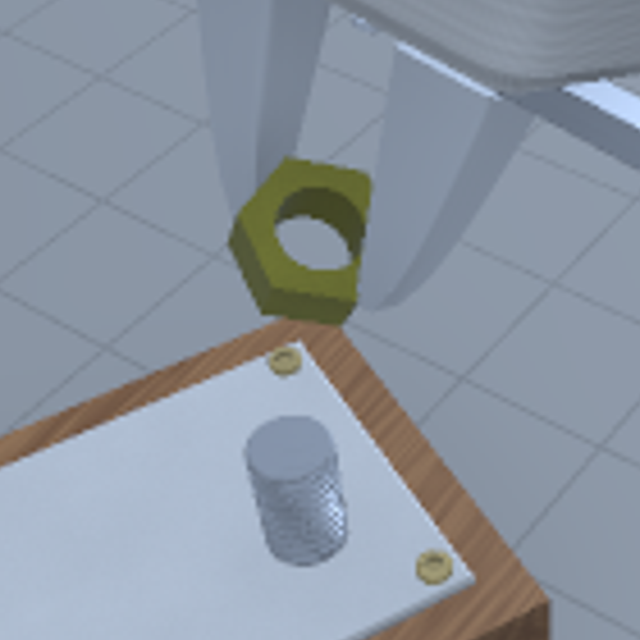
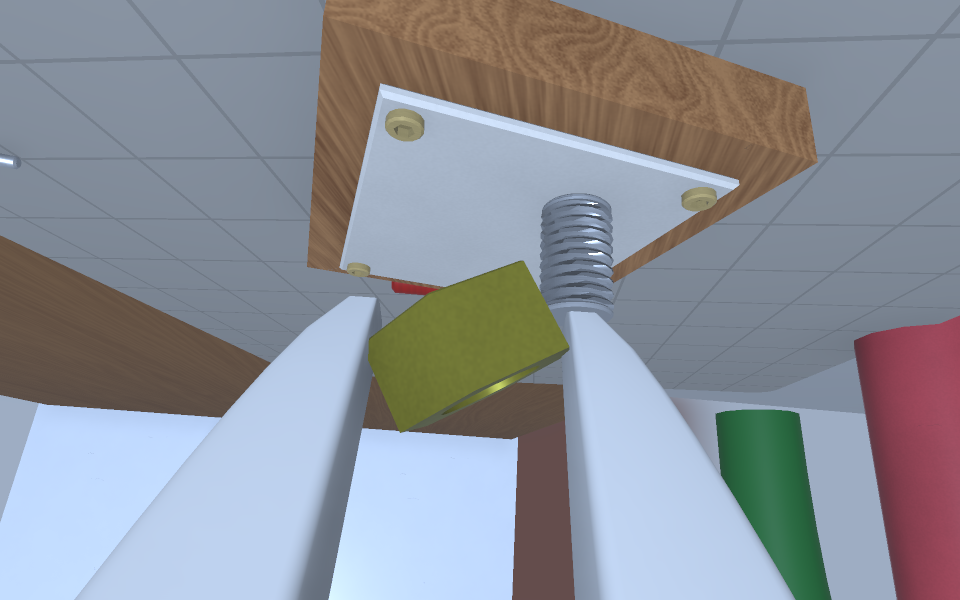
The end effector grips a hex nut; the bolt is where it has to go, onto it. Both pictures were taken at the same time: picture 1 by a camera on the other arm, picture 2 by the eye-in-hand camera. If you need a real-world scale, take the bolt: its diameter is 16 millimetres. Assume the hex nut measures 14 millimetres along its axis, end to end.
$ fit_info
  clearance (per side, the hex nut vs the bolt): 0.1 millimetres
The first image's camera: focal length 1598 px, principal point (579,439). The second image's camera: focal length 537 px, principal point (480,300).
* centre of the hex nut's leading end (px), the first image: (307,257)
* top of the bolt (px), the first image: (289,445)
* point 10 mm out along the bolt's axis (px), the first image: (281,407)
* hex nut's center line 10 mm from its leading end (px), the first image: (317,236)
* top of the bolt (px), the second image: (576,317)
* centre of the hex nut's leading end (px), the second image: (451,309)
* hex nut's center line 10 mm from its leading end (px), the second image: (480,368)
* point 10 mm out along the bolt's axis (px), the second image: (575,364)
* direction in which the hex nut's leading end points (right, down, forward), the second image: [-0.44, -0.87, 0.21]
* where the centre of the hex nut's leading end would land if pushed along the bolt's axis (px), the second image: (456,253)
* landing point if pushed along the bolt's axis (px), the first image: (313,294)
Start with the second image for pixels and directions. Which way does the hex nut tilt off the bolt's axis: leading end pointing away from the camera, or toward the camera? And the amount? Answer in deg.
toward, 7°
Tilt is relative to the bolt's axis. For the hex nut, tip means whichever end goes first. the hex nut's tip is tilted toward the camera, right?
yes
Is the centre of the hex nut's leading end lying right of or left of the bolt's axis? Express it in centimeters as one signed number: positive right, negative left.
-2.19
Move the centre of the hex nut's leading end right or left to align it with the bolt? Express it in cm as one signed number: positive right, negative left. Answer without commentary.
+2.19
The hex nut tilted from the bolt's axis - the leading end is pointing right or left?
left
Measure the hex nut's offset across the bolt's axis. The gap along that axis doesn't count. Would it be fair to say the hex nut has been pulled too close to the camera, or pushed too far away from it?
pulled
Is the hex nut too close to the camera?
Yes.
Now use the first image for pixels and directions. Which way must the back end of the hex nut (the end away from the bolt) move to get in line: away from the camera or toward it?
Away from the camera
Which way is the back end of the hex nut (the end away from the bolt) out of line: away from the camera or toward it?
Toward it
